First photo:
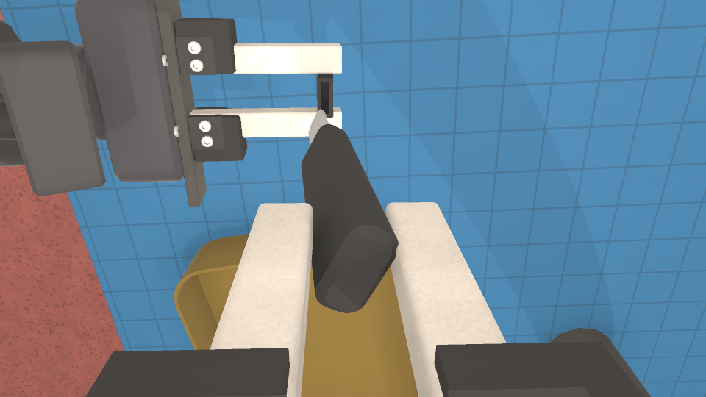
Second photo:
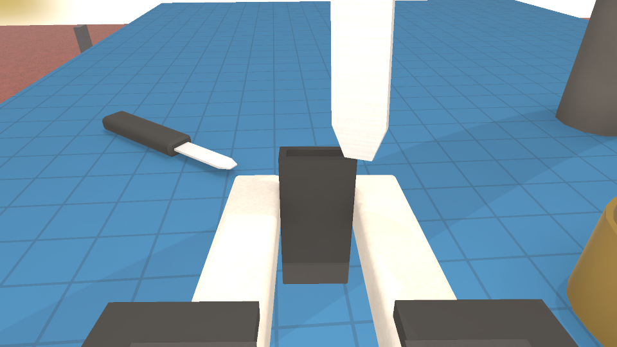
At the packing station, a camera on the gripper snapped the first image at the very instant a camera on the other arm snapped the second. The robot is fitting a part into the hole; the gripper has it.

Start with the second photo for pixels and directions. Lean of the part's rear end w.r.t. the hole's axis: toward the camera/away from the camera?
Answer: away
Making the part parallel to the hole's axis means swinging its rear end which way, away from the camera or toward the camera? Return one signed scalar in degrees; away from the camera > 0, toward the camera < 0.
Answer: -6
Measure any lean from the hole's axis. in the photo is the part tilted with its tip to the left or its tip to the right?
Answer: right
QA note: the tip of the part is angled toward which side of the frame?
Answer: Right
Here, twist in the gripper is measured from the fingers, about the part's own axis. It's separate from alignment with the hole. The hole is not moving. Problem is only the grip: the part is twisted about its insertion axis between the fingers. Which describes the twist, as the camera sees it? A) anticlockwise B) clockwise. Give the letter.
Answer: B
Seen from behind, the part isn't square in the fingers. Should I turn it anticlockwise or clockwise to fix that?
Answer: anticlockwise
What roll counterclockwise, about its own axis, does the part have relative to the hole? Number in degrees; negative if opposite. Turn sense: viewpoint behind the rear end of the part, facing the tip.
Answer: -28
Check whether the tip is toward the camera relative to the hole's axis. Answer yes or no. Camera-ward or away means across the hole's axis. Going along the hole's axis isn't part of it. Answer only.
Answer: yes
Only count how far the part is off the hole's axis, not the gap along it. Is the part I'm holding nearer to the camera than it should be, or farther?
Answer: It's nearer than it should be.
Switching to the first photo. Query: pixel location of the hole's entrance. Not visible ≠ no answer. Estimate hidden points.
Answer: (325, 98)
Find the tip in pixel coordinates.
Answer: (315, 118)
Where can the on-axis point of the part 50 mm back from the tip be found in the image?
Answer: (323, 148)
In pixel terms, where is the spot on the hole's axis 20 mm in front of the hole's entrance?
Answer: (324, 108)
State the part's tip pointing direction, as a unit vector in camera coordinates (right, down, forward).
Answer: [-0.14, -0.40, 0.90]
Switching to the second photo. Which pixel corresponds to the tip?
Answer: (358, 158)
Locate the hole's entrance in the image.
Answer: (317, 153)
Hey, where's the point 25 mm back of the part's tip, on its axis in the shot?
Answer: (360, 49)
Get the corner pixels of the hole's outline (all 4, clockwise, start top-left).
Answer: (286, 149), (347, 149), (349, 156), (286, 156)
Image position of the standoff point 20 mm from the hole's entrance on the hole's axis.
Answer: (319, 73)
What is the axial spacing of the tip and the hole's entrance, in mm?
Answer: 1 mm
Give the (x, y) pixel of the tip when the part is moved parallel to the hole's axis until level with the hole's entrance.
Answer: (358, 162)
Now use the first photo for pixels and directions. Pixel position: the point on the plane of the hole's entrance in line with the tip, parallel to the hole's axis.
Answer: (315, 117)
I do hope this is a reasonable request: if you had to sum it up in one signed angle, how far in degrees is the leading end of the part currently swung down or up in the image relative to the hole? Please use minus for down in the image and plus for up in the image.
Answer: -2°
